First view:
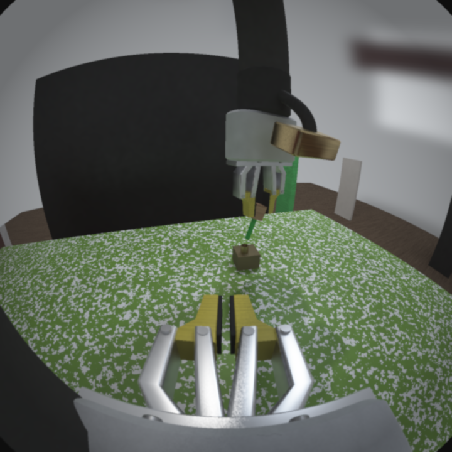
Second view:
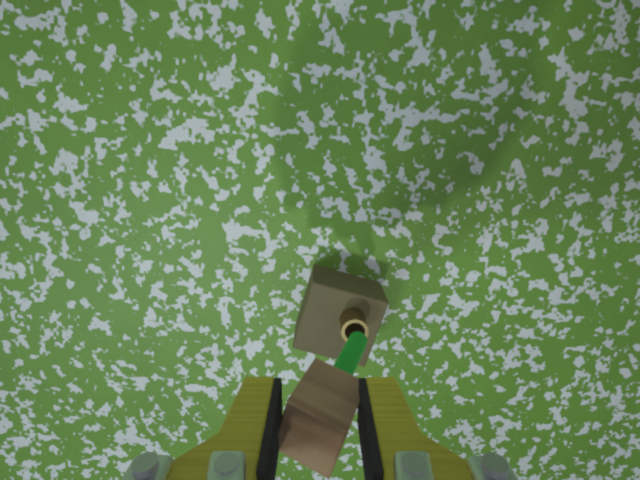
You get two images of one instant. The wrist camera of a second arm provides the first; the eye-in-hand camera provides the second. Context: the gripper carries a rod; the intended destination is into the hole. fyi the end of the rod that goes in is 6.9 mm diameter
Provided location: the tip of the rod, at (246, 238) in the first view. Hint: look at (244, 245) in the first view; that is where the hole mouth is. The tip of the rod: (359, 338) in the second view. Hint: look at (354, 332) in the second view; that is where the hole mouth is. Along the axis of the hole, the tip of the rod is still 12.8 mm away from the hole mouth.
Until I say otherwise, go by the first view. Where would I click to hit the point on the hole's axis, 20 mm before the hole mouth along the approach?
(245, 233)
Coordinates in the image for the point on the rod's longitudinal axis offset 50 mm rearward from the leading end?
(259, 205)
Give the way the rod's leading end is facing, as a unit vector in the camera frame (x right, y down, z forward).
[-0.32, 0.92, 0.25]
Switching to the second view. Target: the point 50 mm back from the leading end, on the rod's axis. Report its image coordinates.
(310, 436)
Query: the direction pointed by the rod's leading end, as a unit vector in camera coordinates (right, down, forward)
[0.33, -0.23, 0.91]
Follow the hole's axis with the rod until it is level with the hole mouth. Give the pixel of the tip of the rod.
(355, 322)
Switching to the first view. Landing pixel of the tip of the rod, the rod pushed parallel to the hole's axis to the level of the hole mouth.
(246, 246)
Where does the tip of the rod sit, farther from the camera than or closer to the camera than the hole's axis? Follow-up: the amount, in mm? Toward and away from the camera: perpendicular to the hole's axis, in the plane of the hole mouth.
closer, 3.7 mm
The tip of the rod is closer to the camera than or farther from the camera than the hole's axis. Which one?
closer
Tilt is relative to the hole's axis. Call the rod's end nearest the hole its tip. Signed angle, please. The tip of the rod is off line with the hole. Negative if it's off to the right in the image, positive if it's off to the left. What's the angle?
16°
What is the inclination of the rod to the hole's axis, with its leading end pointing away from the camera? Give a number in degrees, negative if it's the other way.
-11
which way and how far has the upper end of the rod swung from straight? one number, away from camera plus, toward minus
+11°
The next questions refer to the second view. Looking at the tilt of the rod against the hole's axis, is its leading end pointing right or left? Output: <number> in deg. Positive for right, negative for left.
19
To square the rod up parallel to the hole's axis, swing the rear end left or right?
right
